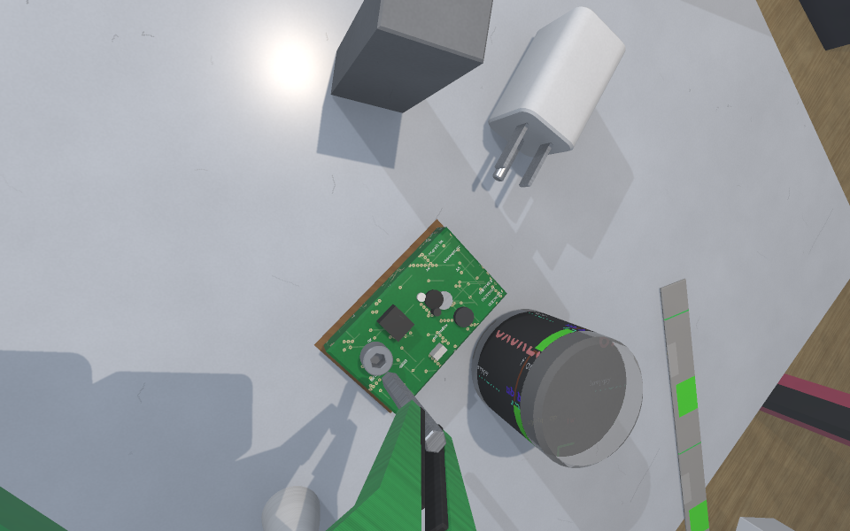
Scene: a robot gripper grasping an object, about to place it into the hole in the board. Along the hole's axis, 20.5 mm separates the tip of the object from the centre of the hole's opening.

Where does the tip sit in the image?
(389, 379)
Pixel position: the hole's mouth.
(378, 361)
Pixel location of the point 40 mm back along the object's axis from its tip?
(429, 433)
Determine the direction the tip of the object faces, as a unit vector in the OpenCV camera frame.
[-0.30, -0.06, 0.95]
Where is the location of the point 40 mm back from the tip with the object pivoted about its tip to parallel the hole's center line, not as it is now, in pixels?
(429, 433)
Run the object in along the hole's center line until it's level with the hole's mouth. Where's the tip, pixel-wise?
(376, 361)
